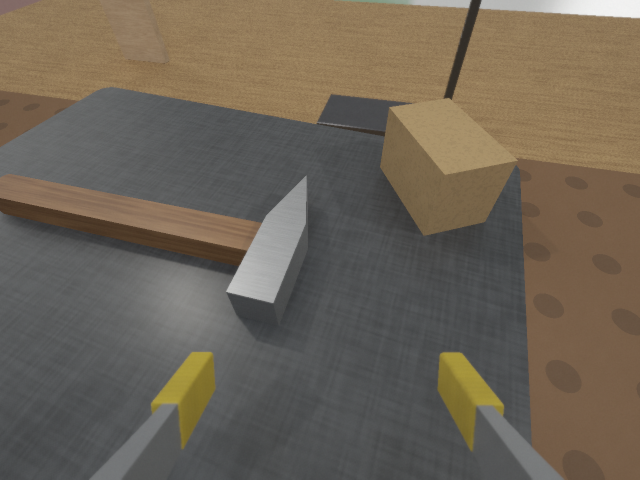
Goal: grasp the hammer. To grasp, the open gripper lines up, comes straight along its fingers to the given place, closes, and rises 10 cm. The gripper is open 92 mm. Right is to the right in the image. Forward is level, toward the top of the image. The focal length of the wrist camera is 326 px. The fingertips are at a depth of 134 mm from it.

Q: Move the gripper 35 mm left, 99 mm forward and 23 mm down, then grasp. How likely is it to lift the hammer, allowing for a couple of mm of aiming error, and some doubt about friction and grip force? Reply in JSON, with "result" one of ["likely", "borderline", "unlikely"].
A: {"result": "unlikely"}

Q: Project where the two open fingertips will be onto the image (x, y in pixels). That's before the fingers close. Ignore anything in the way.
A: (202, 230) and (340, 230)

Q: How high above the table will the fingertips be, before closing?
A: 35 mm
